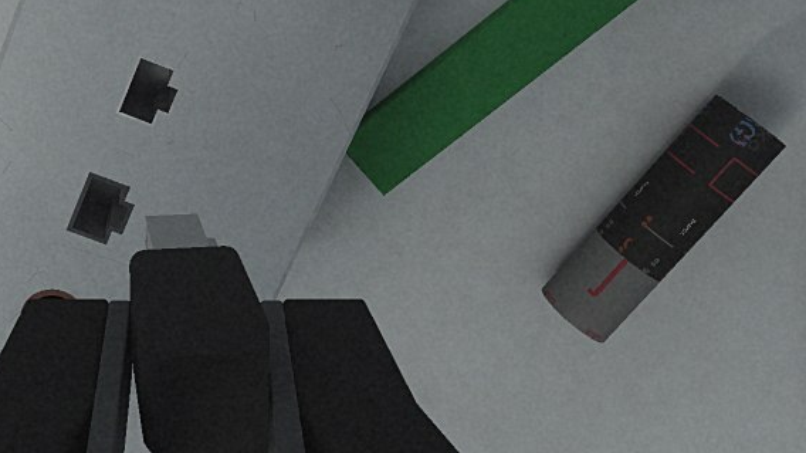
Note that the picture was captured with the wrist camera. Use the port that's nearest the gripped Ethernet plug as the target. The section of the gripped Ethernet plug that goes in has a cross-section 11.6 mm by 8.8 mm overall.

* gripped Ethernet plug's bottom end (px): [171, 257]
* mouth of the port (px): [146, 91]
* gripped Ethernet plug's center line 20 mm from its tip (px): [189, 323]
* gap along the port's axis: 79 mm
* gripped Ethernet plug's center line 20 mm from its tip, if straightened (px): [167, 340]
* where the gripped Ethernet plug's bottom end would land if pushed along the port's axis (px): [180, 74]
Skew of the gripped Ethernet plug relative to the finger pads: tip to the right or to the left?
left
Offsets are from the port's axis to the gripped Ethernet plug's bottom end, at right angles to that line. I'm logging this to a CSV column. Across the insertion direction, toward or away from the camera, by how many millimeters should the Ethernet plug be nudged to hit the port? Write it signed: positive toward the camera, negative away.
-4
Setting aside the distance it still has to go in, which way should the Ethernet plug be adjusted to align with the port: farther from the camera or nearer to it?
Farther
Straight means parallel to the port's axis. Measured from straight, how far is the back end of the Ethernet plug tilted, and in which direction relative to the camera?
6.2°, toward the camera
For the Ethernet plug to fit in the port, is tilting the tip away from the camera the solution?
No
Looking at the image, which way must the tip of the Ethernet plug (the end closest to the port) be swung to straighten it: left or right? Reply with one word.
right
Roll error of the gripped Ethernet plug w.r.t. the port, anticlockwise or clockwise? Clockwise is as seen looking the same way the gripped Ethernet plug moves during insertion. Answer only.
anticlockwise
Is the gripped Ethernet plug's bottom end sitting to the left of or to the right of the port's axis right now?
right
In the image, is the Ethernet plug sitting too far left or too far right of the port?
Right
